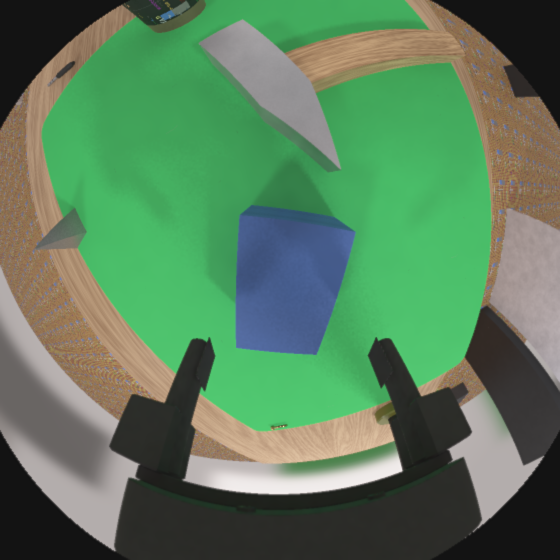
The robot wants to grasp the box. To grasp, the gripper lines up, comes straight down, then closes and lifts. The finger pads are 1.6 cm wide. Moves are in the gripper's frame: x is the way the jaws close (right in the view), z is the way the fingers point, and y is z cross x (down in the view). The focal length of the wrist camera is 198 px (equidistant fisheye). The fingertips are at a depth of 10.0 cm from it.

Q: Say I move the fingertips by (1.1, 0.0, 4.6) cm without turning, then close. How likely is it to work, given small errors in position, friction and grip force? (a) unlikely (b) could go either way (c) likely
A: a

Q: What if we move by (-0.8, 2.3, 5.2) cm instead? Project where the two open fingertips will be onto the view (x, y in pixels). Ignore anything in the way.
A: (225, 319) and (332, 320)

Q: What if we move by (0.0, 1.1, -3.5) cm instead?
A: (202, 412) and (384, 408)

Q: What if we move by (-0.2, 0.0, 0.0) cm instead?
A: (210, 346) and (368, 346)

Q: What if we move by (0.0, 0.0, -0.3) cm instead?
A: (211, 350) and (373, 350)

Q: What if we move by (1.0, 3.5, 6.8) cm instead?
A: (249, 319) and (345, 319)

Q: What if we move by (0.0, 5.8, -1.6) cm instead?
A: (226, 415) and (350, 413)

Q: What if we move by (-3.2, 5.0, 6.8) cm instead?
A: (208, 328) and (299, 331)
